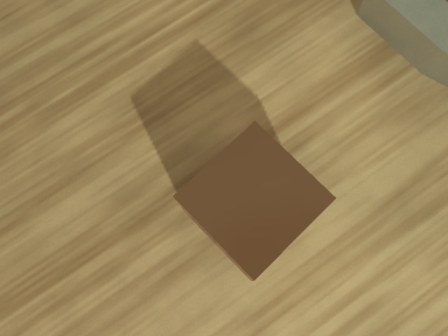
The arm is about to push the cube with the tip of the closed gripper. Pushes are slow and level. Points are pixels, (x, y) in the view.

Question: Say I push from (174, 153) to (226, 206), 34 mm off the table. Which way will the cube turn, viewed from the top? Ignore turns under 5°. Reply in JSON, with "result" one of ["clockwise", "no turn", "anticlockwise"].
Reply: {"result": "anticlockwise"}
